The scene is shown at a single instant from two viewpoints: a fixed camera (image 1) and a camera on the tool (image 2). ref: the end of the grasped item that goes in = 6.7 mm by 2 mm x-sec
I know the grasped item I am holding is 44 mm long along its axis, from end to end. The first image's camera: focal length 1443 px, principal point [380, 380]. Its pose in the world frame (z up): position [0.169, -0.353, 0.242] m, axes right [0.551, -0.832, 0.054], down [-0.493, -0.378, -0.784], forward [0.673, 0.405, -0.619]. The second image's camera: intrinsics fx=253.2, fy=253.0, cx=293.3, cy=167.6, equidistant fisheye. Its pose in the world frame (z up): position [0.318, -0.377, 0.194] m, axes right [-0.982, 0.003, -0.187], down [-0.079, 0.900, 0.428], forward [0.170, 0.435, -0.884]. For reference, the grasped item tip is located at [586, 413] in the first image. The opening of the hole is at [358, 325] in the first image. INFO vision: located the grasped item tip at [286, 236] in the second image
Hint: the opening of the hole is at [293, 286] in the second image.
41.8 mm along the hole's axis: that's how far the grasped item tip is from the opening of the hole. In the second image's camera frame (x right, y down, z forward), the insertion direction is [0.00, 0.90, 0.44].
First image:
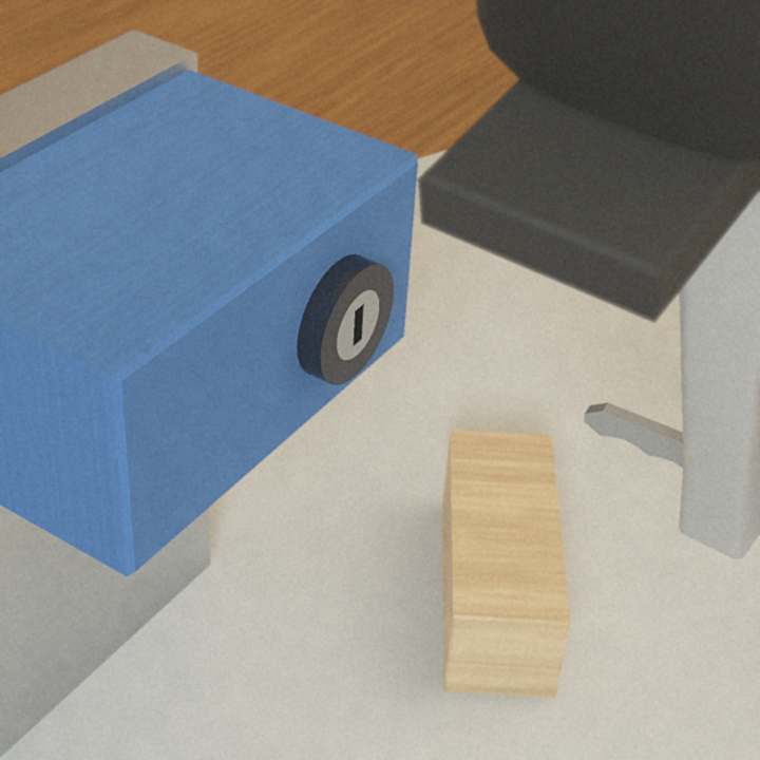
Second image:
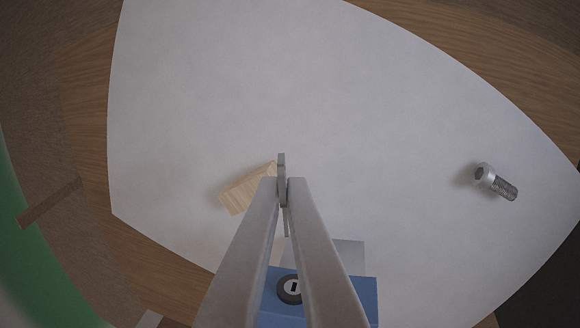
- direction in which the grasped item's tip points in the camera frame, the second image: [0.05, 0.90, 0.43]
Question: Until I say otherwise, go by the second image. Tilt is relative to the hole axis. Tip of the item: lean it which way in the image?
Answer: Left
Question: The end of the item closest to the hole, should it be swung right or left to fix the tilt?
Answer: It should be swung left.
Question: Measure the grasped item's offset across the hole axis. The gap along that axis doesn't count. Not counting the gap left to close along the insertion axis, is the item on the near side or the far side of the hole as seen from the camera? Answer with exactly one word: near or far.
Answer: far
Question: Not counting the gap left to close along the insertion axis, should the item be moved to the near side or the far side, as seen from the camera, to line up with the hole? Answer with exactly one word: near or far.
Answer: near
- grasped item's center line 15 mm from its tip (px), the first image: [674, 448]
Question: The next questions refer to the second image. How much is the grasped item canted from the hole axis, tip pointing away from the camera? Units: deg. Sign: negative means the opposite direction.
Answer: -1
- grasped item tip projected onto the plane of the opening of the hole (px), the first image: [370, 319]
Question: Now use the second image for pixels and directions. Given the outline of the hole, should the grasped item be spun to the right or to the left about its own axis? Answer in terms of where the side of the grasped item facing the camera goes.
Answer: left
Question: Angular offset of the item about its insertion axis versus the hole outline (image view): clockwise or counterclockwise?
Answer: counterclockwise
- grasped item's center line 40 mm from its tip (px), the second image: [281, 166]
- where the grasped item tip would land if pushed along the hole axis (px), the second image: [288, 284]
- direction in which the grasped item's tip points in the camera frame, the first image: [-0.86, -0.36, 0.38]
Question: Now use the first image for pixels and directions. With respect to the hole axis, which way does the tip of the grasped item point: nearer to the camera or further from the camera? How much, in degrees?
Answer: nearer, 2°
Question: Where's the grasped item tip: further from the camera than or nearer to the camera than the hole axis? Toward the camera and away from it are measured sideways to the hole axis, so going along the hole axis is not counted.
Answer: further
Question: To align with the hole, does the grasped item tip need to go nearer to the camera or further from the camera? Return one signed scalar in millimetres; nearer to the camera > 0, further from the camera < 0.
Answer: 3.6
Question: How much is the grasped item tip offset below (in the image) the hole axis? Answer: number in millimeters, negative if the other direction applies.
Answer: -1.7
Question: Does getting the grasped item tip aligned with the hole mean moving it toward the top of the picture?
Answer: no
